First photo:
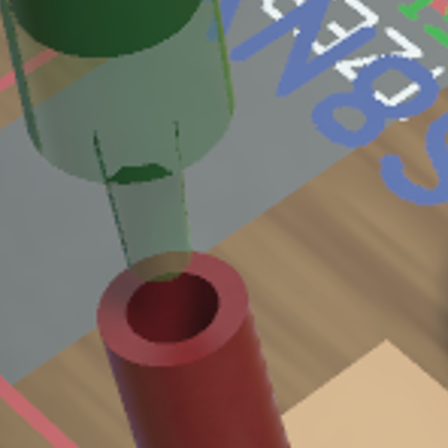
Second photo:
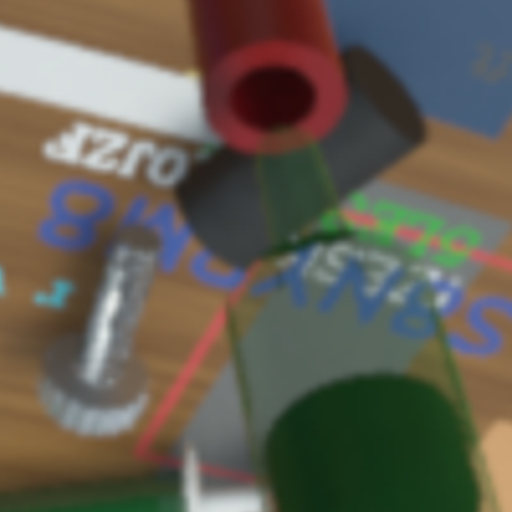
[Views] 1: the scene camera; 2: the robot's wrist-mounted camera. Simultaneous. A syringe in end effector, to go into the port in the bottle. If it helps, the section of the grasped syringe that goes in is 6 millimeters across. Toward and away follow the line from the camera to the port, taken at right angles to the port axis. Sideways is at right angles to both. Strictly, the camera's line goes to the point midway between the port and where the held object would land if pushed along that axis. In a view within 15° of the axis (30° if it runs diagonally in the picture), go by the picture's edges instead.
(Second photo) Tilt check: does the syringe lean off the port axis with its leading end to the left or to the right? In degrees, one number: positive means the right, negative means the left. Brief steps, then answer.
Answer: Leading end at (285, 151)
30 mm back along its center line: (365, 452)
If it were straight, that would be at (337, 460)
The difference has a component of 29.4 px to the right
At about 15.6 px/mm, that's 29.4 / 15.6 = 1.9 mm
Its back end leans asin(1.9 / 30) = 4° that way, so its leading end points to the left
So: -4
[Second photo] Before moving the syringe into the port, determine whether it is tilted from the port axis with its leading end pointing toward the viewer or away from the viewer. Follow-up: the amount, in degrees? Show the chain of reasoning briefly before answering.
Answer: If it were straight, the syringe would be seen about 41° from end-on
It's seen about 41° from end-on
Its back end leans 41 - 41 = 0°
So: 0°
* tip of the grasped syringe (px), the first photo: (159, 257)
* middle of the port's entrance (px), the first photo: (172, 307)
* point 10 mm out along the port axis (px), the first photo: (147, 223)
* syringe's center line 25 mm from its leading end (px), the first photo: (115, 28)
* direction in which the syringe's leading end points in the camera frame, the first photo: [-0.09, 0.64, 0.77]
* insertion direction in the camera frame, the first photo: [-0.03, 0.64, 0.77]
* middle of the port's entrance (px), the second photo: (273, 98)
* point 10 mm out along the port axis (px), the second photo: (288, 183)
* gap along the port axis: 6.3 mm
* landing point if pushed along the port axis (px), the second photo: (276, 99)
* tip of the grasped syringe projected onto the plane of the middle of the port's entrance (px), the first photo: (174, 309)
